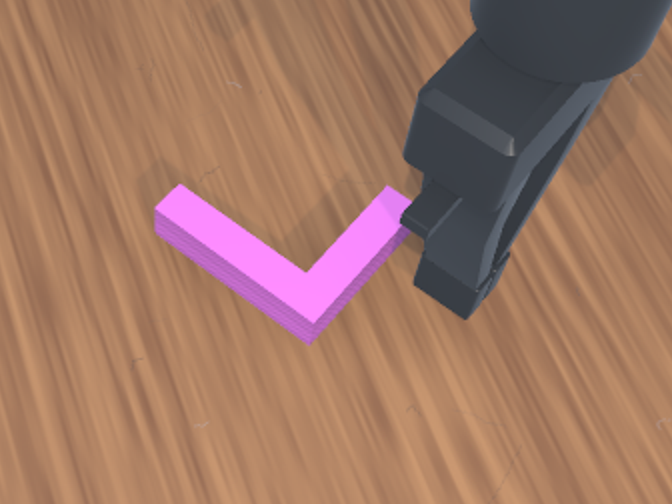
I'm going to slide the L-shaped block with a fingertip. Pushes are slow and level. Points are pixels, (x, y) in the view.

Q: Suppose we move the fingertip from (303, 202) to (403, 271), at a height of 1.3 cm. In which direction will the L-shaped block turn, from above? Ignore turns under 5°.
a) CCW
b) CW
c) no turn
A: b
